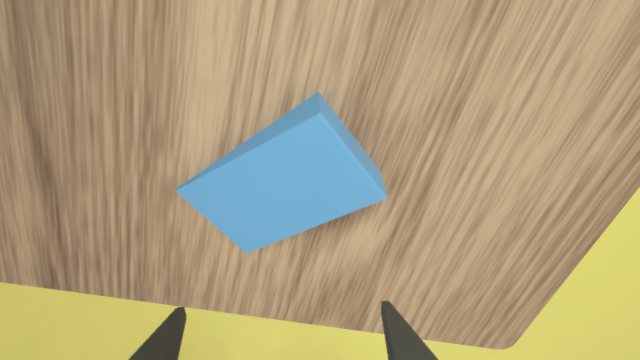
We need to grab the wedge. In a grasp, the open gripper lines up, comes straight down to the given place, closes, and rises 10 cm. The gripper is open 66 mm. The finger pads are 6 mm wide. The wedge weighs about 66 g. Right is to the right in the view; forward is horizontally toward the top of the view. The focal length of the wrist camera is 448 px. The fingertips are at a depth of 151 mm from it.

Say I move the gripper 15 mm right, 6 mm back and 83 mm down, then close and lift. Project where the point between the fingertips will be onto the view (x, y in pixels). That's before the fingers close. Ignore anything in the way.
[319, 182]

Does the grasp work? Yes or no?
No

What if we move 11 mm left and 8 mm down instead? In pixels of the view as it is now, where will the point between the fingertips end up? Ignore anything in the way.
[252, 290]

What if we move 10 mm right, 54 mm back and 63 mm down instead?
[311, 279]
